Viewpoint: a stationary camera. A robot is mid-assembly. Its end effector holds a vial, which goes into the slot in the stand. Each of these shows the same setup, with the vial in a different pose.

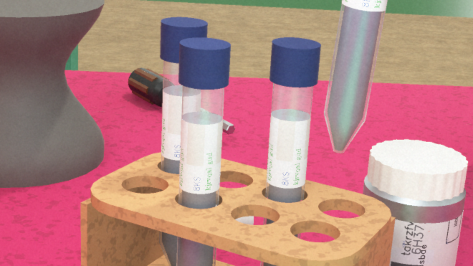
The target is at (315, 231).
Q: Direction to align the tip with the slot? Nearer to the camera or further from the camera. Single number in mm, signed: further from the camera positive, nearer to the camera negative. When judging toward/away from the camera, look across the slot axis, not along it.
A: -14.7
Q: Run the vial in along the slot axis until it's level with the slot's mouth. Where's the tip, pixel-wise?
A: (332, 216)

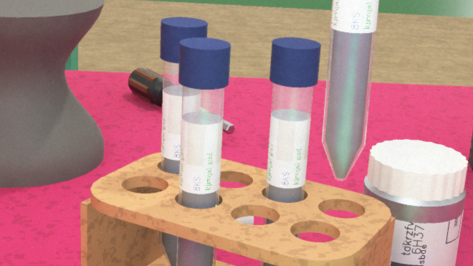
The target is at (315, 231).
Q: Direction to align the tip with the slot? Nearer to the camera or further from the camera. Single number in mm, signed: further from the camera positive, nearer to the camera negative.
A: -2.5
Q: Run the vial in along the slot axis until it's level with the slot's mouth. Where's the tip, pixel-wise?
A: (335, 230)

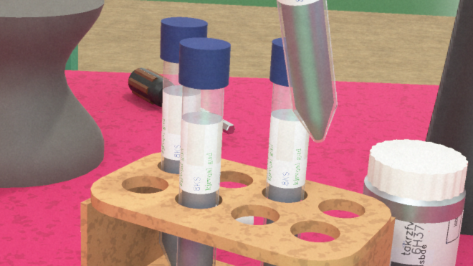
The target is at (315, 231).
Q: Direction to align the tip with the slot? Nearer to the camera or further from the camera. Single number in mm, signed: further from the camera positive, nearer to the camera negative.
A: 5.3
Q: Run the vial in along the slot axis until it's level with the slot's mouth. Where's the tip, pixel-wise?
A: (310, 237)
